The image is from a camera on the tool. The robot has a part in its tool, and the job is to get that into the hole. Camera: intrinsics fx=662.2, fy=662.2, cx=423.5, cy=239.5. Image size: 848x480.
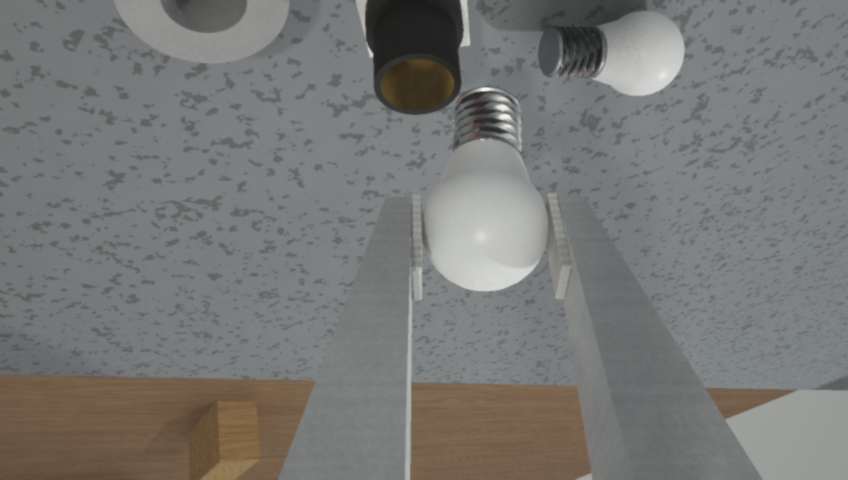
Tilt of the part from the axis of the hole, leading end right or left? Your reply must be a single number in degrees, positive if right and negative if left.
6
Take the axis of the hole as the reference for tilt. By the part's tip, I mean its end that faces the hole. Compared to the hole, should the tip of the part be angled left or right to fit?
Left.
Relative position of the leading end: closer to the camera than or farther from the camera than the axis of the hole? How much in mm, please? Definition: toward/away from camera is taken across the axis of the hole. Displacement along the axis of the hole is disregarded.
Farther, 3.0 mm
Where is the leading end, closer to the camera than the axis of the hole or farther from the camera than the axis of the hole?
Farther
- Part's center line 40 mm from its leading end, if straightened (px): (504, 247)
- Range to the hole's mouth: 17.2 cm
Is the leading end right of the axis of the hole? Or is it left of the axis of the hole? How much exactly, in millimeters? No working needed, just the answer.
Right, 16.9 mm
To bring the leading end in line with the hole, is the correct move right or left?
Left
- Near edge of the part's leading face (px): (486, 86)
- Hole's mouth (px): (417, 86)
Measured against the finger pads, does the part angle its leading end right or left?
Right
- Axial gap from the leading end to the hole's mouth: 6.9 mm
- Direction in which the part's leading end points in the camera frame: [0.07, -0.86, 0.51]
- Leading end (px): (487, 108)
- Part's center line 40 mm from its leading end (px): (483, 246)
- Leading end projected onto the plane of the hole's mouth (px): (484, 87)
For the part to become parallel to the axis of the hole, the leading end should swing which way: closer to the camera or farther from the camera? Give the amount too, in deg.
Closer, 2°
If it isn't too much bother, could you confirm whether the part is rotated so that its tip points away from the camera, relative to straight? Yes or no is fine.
Yes
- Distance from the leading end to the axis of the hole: 17.2 mm
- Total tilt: 7°
